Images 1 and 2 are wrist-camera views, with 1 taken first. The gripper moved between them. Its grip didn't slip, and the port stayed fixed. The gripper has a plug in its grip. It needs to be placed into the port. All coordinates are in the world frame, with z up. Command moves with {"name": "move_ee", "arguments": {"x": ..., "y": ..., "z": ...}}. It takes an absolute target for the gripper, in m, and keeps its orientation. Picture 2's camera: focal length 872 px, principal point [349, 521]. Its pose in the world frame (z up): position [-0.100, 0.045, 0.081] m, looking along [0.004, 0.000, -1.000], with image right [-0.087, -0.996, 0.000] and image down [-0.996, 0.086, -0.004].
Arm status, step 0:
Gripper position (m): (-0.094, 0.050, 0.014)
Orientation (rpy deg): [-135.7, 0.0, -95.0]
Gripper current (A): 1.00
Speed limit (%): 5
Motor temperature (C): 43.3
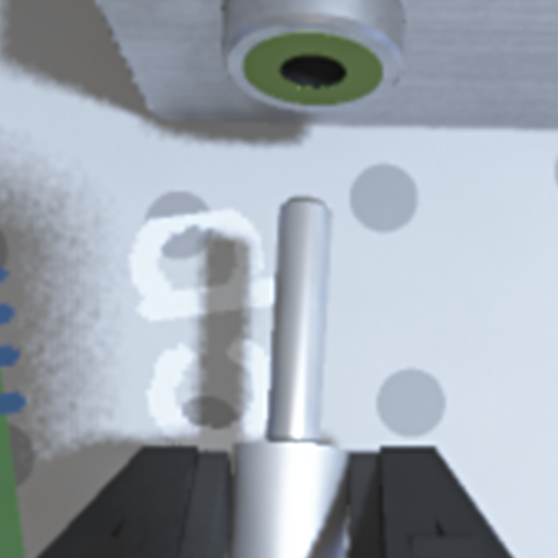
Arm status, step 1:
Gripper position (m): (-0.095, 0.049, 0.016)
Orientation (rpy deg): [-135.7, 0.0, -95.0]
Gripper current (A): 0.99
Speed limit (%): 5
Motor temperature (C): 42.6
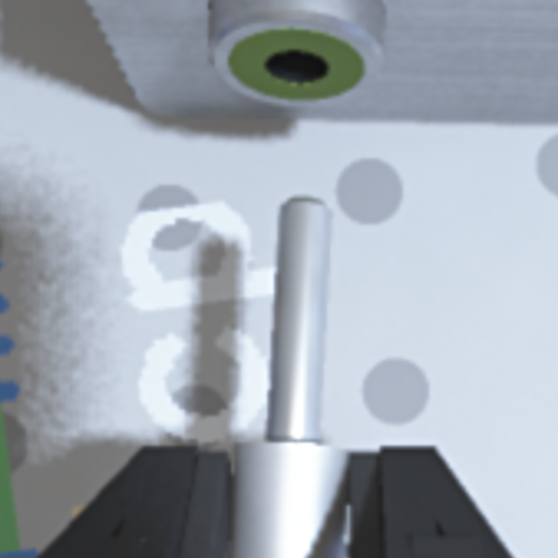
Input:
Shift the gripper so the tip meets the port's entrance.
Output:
{"name": "move_ee", "arguments": {"x": -0.085, "y": 0.049, "z": 0.016}}
